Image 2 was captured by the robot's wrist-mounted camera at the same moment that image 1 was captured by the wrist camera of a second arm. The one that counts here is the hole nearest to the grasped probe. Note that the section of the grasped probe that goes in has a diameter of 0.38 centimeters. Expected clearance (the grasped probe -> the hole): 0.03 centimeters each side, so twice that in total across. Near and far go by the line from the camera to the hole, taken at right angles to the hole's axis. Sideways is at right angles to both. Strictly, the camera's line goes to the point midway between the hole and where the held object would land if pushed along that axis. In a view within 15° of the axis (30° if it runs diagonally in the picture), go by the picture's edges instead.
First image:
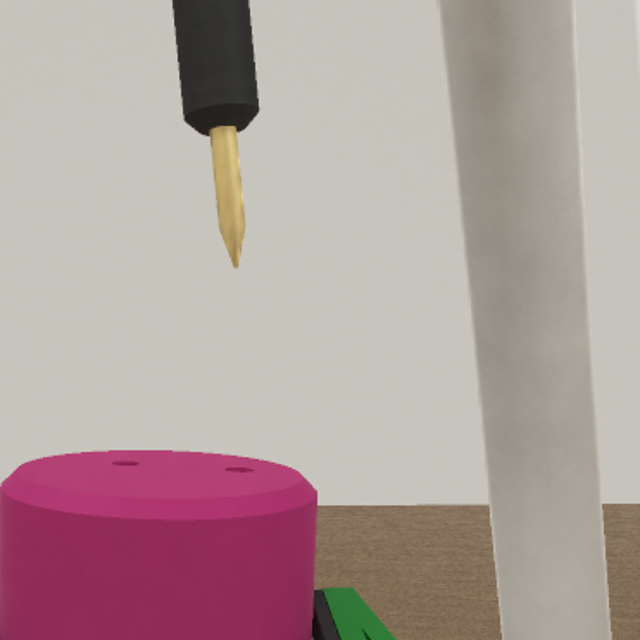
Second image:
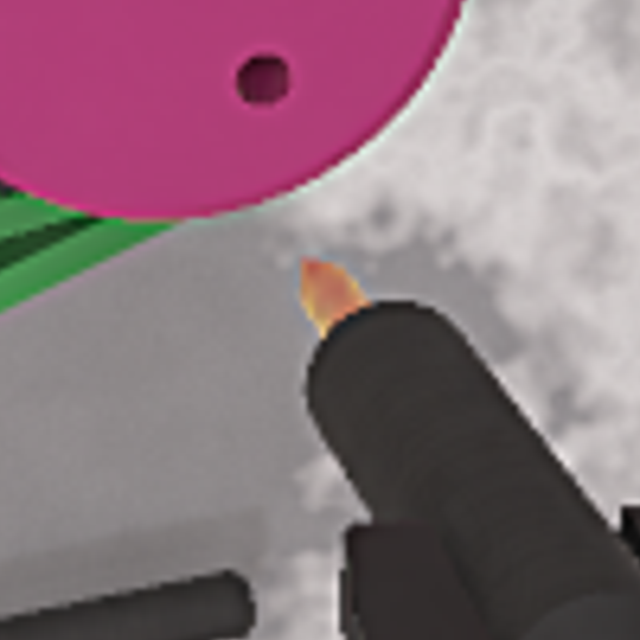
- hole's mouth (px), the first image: x=239, y=469
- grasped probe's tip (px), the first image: x=236, y=268
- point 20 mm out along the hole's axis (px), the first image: x=243, y=332
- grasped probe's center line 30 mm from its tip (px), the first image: x=215, y=52
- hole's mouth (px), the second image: x=263, y=80
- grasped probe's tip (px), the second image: x=306, y=261
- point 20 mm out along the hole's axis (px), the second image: x=322, y=203
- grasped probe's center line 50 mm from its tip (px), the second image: x=533, y=589
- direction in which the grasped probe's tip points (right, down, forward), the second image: [-0.11, -0.18, 0.98]
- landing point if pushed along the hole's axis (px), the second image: x=222, y=75
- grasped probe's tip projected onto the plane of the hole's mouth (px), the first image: x=229, y=472
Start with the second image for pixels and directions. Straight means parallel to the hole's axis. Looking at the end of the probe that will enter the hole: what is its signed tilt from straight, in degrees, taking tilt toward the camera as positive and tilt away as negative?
-7°
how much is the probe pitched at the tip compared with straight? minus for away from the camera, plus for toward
-7°
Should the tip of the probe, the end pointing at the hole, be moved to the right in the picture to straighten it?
Yes
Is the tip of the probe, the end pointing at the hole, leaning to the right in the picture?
No
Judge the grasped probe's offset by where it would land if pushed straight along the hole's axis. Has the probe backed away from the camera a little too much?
No
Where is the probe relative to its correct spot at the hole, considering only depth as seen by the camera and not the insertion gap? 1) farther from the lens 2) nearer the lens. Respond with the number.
2
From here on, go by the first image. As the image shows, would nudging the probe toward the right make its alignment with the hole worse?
No
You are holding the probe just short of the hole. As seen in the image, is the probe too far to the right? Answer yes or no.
No
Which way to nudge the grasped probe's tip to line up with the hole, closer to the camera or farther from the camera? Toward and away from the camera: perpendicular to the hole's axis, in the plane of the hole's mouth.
farther
